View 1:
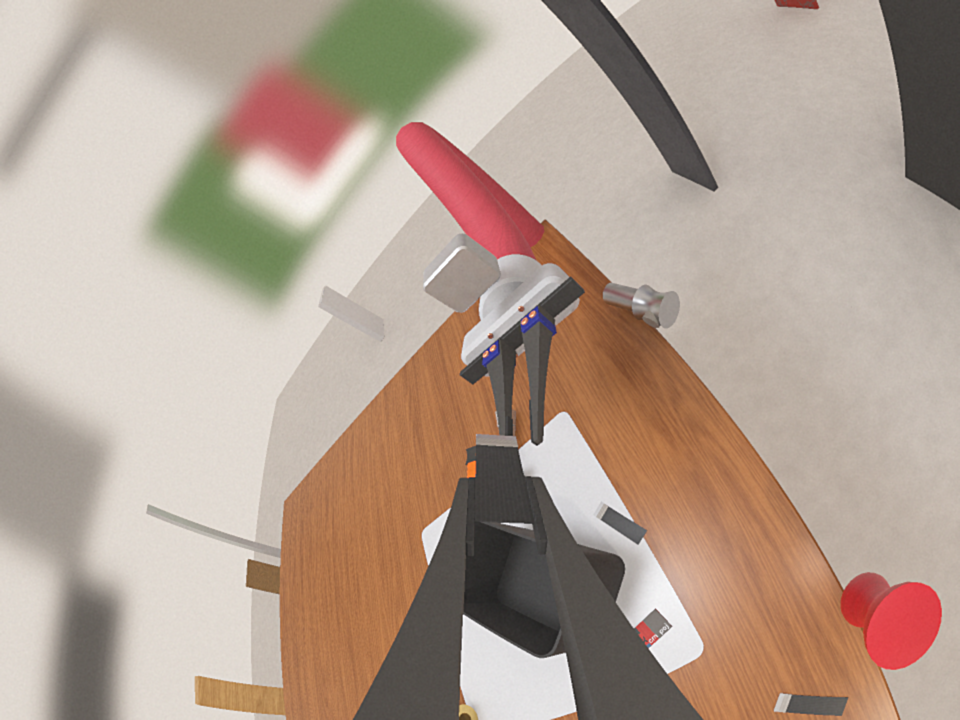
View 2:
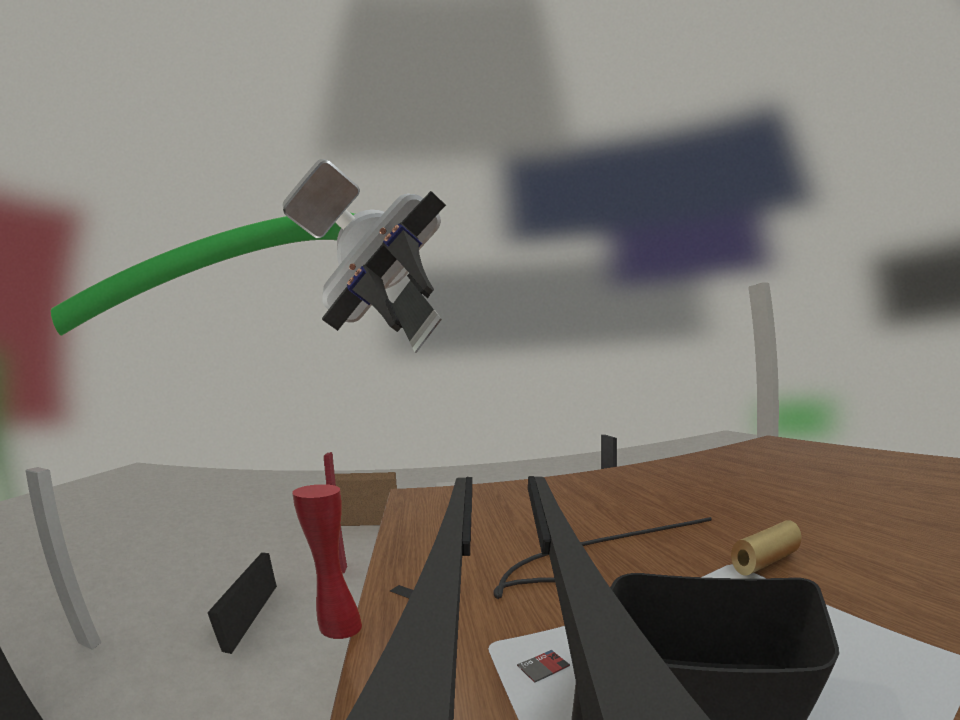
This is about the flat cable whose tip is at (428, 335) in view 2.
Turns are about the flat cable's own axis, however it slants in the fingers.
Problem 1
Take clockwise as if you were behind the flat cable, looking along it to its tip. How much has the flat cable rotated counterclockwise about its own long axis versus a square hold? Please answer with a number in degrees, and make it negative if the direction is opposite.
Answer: -4
